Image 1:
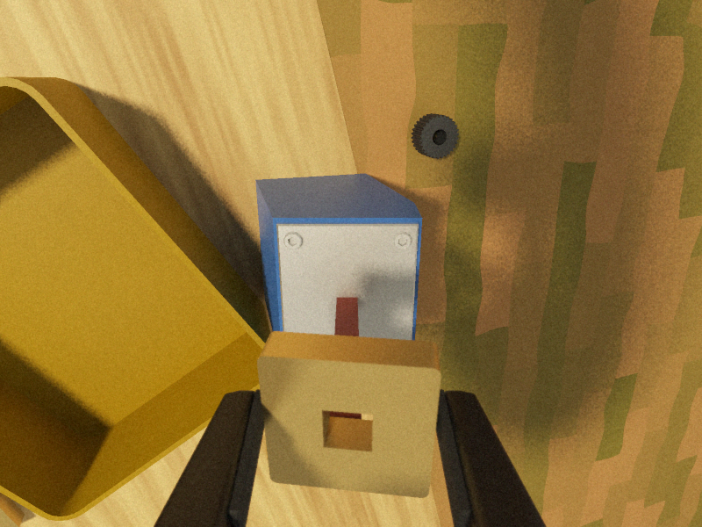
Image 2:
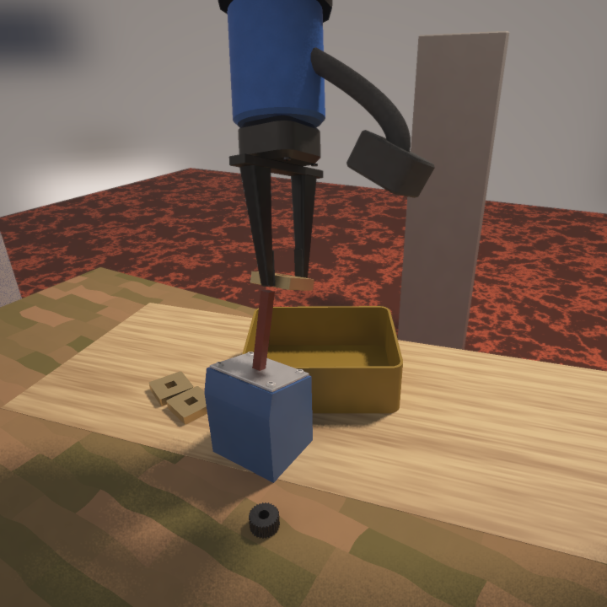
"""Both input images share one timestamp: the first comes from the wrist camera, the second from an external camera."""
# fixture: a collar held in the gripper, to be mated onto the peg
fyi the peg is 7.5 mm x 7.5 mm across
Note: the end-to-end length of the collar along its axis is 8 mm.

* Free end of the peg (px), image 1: [345, 428]
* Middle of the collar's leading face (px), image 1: [352, 401]
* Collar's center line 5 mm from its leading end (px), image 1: [349, 418]
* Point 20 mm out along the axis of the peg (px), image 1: [344, 503]
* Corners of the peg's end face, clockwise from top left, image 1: [329, 416], [361, 416], [361, 441], [330, 441]
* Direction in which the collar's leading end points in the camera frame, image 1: [0.12, -0.42, 0.90]
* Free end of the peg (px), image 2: [267, 291]
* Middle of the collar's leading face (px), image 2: [281, 286]
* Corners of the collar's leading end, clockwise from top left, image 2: [249, 282], [276, 284], [313, 290], [288, 289]
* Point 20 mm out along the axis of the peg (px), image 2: [270, 264]
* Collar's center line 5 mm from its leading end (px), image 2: [282, 279]
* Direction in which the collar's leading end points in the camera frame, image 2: [-0.14, 0.99, 0.10]
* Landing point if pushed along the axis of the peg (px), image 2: [280, 295]
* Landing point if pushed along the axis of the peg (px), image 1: [352, 382]
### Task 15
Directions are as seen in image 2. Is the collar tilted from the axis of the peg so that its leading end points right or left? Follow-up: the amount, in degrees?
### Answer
Left, 1°
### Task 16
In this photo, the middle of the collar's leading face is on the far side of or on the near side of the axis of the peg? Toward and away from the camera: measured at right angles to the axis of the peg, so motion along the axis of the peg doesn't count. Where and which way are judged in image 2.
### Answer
Near side
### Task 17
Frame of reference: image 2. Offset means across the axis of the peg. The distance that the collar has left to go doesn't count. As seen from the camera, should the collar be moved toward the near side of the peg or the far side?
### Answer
far
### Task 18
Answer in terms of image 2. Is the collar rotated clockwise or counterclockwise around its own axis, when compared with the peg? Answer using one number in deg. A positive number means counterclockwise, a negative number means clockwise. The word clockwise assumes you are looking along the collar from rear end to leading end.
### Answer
0
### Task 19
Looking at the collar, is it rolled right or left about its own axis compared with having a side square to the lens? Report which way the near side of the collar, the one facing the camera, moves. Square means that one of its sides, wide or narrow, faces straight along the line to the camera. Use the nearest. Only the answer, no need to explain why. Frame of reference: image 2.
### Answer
Left
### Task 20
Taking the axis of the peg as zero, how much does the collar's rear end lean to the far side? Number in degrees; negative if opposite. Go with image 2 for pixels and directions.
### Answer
8
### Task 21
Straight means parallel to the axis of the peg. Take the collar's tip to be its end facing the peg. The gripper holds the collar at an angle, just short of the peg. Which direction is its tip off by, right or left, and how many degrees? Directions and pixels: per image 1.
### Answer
Right, 7 degrees
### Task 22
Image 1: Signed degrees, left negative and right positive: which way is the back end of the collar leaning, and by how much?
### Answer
-7°
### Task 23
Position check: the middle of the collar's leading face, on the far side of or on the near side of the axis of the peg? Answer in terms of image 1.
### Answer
Near side
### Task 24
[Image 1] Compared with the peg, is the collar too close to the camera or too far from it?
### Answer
Too close
